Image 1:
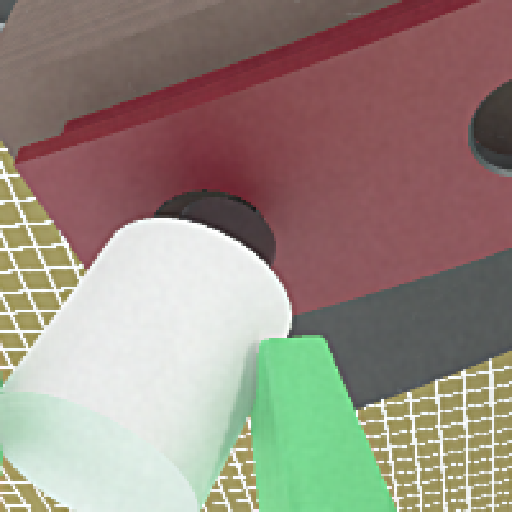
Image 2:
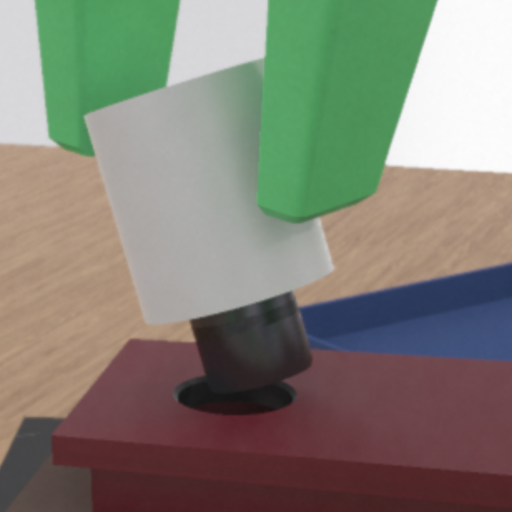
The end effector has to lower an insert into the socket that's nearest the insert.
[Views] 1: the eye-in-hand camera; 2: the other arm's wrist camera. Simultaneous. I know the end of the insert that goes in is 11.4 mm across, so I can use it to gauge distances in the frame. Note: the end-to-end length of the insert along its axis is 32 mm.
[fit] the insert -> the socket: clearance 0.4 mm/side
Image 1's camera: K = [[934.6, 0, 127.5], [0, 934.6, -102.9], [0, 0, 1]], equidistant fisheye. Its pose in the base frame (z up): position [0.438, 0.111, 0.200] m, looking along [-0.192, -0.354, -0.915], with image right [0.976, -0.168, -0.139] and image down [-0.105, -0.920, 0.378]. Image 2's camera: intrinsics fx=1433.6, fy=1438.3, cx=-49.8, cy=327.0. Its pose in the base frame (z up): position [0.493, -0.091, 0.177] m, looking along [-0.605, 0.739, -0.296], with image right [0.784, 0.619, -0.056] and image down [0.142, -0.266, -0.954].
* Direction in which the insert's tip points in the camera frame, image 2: [0.30, 0.95, 0.08]
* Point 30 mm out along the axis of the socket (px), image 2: [235, 115]
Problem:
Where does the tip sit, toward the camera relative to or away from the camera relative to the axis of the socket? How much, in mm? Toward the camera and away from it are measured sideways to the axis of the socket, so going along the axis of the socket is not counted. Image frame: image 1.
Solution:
Toward, 1.8 mm
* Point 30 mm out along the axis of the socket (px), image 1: [182, 459]
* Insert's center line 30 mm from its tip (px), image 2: [182, 106]
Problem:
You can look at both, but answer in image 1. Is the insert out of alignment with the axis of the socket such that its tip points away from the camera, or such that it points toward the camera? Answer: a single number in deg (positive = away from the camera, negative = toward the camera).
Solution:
-3
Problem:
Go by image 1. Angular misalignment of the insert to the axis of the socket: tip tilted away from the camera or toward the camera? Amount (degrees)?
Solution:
Toward, 3°
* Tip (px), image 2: [261, 377]
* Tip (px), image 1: [228, 235]
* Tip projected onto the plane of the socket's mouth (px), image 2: [261, 393]
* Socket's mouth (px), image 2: [234, 393]
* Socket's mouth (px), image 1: [208, 234]
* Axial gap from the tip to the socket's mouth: 1.9 mm
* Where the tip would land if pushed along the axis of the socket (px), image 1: [229, 224]
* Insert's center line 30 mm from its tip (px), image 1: [99, 450]
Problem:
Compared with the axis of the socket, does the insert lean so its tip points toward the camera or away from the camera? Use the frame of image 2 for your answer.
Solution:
Toward
